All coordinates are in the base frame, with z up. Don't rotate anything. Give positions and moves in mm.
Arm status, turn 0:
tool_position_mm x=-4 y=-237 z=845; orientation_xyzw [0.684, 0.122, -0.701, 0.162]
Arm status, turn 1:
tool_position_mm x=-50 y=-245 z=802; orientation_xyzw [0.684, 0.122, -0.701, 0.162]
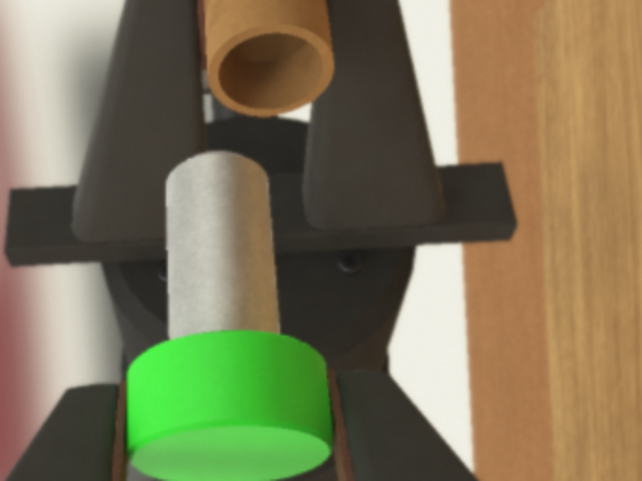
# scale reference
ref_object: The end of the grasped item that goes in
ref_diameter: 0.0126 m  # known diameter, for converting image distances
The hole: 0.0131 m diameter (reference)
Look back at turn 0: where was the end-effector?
x=-4 y=-237 z=845
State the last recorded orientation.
[0.684, 0.122, -0.701, 0.162]
